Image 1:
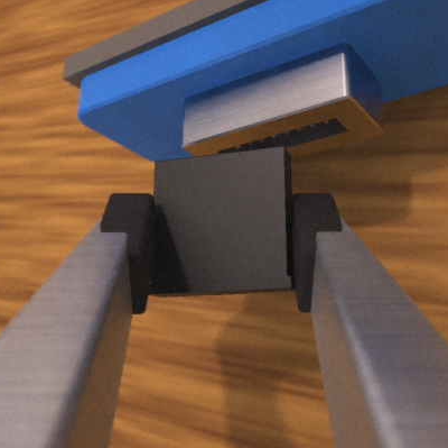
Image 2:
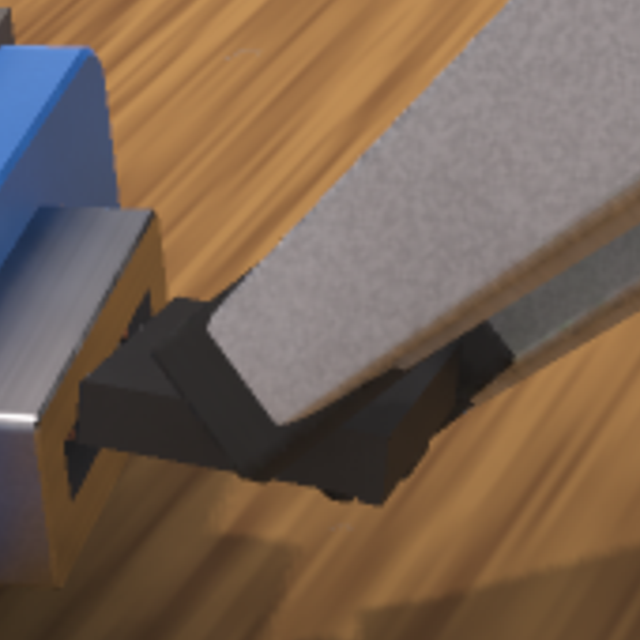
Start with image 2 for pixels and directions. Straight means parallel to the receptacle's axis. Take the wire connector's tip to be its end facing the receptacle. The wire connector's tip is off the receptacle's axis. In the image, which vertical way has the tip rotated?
Up

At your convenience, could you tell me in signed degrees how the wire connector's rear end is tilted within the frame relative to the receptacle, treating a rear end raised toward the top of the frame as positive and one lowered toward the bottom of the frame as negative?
-7°

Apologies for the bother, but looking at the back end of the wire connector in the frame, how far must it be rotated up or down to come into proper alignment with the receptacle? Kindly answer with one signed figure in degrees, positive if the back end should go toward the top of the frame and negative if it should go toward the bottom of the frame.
+7°

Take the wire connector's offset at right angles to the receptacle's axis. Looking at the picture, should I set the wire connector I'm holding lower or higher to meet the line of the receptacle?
lower

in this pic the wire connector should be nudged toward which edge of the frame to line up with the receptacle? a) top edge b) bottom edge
b

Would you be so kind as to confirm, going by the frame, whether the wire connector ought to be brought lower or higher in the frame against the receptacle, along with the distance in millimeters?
Lower, 2 mm

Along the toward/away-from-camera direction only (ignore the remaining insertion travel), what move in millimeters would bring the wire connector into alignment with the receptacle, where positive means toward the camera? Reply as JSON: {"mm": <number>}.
{"mm": -12}

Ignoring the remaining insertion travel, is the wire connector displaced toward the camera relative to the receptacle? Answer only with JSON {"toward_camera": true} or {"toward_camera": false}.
{"toward_camera": true}
